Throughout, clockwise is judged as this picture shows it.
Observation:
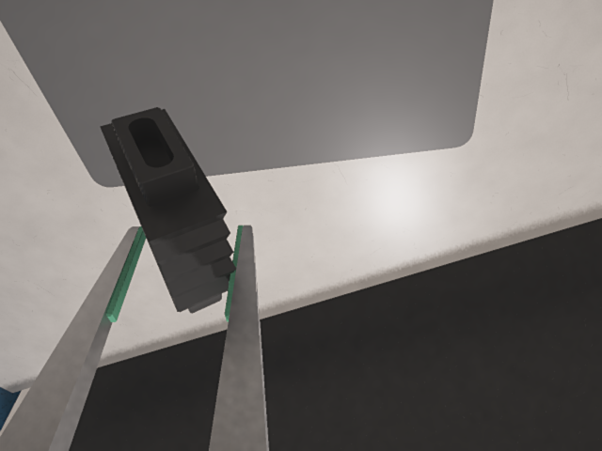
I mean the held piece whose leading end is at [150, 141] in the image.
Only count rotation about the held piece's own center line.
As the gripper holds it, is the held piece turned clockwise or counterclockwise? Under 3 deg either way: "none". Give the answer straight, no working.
Counterclockwise

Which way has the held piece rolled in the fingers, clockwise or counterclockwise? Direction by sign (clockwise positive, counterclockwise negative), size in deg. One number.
-30
